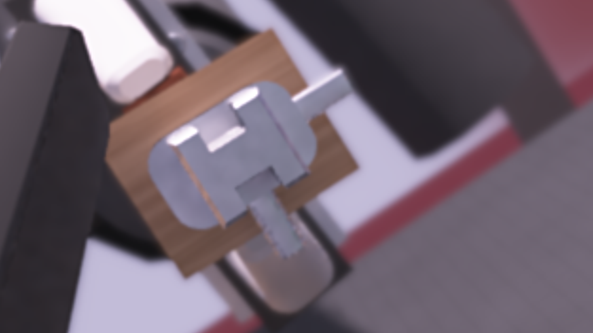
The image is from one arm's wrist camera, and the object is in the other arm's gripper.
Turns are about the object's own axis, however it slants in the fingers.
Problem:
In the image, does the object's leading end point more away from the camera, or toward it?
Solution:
toward

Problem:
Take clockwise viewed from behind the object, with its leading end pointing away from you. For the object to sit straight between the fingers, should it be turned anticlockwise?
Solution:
no

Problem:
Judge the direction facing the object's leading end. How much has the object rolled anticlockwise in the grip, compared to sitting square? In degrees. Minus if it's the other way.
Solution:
-6
